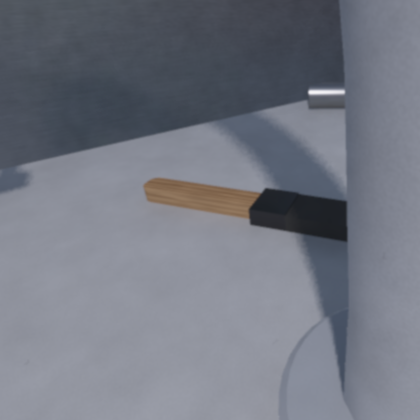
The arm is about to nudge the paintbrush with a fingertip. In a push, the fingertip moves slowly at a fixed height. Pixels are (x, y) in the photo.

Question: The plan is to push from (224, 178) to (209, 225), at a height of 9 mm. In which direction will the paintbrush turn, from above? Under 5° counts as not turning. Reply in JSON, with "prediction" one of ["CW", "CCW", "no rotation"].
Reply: {"prediction": "CCW"}
